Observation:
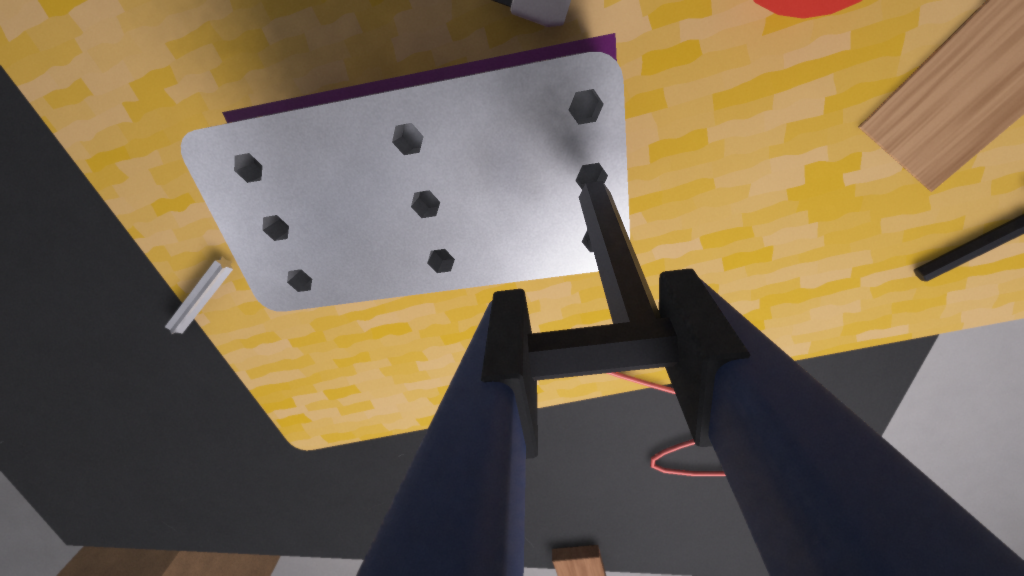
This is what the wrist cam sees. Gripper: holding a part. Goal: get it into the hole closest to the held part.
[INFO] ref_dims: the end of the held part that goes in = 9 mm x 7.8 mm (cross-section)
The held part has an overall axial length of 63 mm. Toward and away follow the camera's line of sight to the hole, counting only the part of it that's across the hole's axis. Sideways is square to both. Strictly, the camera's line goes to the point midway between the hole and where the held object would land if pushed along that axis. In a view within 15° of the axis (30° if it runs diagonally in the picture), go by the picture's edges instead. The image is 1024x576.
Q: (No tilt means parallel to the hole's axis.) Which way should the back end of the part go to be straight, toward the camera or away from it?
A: Toward the camera, by 11°.

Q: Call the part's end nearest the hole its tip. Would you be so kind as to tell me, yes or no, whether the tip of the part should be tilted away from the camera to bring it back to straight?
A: Yes

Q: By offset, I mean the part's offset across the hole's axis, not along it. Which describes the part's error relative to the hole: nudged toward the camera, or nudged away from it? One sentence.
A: It's nudged away from the camera.

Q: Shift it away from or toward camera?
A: Toward

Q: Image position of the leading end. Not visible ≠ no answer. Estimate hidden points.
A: [594, 193]

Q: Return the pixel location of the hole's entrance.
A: [591, 178]

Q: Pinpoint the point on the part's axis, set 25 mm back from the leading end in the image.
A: [610, 242]

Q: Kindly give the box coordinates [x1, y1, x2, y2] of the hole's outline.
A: [576, 162, 607, 192]

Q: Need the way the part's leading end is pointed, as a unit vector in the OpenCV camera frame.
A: [0.00, -0.64, 0.77]

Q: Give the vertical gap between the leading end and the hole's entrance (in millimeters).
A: 10

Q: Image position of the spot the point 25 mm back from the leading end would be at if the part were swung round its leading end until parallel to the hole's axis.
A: [607, 224]

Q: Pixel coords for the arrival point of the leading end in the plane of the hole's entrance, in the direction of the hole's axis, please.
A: [590, 184]
